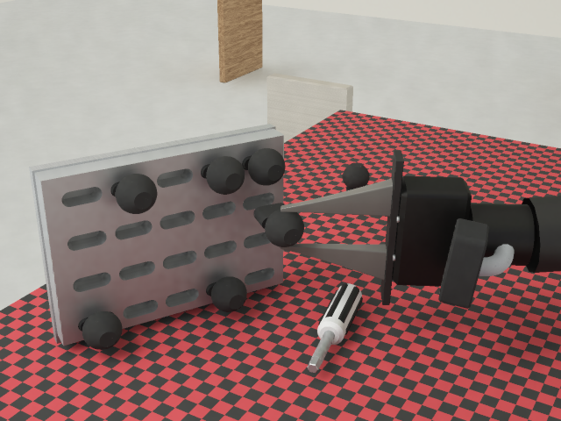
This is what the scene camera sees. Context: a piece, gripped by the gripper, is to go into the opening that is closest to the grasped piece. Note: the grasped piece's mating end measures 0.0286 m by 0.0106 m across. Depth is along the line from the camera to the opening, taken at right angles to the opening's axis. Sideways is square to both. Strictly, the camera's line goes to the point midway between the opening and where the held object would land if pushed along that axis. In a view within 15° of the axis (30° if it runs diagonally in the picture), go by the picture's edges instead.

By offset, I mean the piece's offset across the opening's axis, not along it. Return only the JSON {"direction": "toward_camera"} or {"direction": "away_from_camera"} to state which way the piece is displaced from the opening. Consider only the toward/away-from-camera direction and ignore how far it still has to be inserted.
{"direction": "toward_camera"}
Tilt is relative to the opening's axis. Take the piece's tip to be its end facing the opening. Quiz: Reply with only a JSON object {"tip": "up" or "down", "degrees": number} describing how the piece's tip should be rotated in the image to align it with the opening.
{"tip": "down", "degrees": 7}
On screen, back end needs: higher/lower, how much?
Higher, 7°
